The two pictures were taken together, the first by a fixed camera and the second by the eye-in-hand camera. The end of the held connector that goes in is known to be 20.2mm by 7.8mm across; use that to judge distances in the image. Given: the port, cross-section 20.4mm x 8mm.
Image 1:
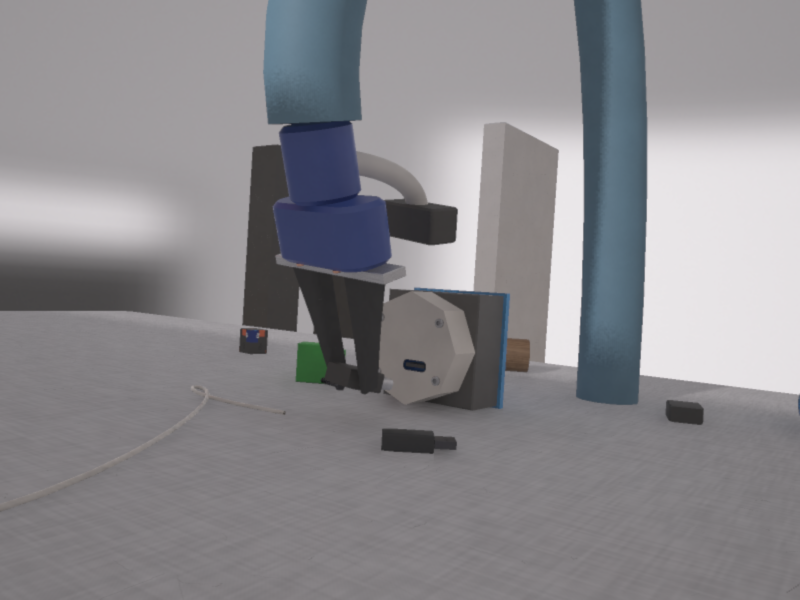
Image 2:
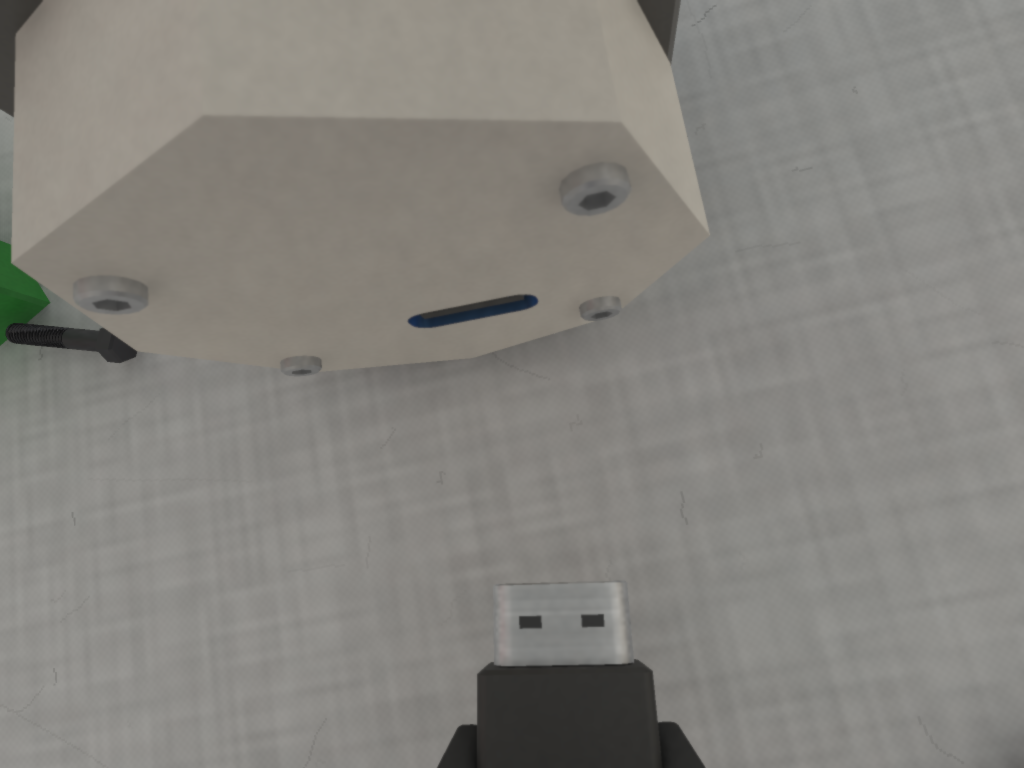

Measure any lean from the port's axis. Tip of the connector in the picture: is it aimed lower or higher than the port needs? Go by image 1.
lower
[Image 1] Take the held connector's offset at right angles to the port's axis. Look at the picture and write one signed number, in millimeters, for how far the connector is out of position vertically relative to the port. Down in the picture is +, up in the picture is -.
+8.8 mm
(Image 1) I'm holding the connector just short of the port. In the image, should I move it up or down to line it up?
up
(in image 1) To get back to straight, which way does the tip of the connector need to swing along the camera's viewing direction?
Away from the camera
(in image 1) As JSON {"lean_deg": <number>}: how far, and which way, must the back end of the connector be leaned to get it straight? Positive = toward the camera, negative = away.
{"lean_deg": 3}
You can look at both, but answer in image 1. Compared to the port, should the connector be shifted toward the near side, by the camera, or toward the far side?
Toward the far side, 4.1 mm.
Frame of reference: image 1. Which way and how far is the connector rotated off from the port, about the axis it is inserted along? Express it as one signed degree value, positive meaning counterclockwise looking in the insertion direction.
-6°
